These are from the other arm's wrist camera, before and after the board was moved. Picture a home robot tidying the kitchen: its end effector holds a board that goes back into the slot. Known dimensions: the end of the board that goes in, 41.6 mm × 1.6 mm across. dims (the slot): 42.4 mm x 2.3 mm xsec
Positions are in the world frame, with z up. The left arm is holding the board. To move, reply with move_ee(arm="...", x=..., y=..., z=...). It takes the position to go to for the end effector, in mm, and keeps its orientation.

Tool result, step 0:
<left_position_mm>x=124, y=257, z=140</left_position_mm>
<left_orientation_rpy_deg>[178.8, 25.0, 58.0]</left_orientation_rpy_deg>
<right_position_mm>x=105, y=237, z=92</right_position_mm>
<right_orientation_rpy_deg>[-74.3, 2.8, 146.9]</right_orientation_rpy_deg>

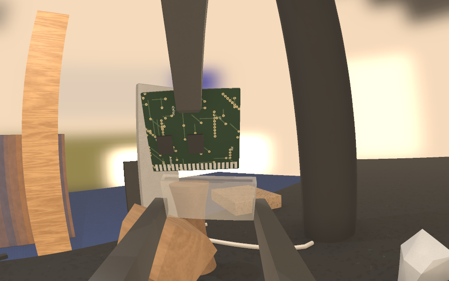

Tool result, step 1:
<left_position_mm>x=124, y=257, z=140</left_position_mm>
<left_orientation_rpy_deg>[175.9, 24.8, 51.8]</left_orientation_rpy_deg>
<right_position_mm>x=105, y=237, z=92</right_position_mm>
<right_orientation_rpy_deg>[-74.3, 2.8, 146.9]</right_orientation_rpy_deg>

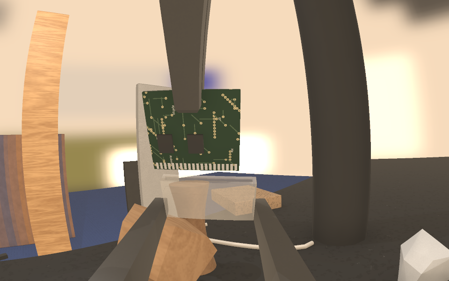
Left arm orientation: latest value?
[175.9, 24.8, 51.8]
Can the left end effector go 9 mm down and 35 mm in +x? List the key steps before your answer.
Now at x=124, y=257, z=140
Move by x=35, y=0, z=-9
x: 124 + 35 = 159
y: 257 + 0 = 257
z: 140 - 9 = 131
=> move_ee(arm="left", x=159, y=257, z=131)
